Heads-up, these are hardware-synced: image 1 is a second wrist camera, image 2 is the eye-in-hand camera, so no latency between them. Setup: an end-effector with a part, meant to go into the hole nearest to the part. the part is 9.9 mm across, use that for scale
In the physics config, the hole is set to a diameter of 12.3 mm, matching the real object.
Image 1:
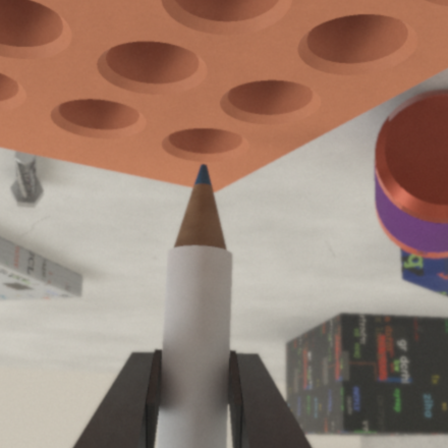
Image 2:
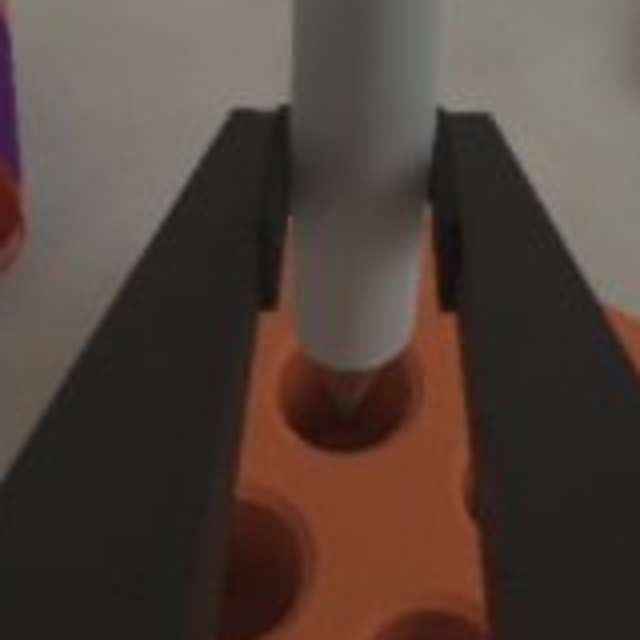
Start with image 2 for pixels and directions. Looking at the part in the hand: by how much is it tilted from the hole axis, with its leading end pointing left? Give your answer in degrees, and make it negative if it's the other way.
1
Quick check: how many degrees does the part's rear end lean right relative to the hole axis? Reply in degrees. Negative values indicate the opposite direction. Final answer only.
1
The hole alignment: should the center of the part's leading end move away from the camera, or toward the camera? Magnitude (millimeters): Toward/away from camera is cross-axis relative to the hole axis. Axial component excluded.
away, 5.6 mm
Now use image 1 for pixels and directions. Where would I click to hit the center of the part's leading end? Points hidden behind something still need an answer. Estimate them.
(203, 165)
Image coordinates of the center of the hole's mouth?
(205, 146)
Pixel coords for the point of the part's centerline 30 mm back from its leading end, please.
(195, 357)
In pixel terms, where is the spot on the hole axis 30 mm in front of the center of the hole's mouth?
(201, 325)
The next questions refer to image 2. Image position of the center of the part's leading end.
(346, 408)
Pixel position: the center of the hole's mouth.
(344, 383)
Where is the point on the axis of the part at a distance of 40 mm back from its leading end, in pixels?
(364, 102)
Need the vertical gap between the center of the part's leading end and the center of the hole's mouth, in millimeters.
5.6 mm
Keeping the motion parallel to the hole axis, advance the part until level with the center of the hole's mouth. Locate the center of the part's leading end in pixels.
(345, 441)
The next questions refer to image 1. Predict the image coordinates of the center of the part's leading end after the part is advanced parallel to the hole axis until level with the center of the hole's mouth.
(204, 132)
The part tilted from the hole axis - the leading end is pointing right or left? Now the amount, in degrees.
right, 1°
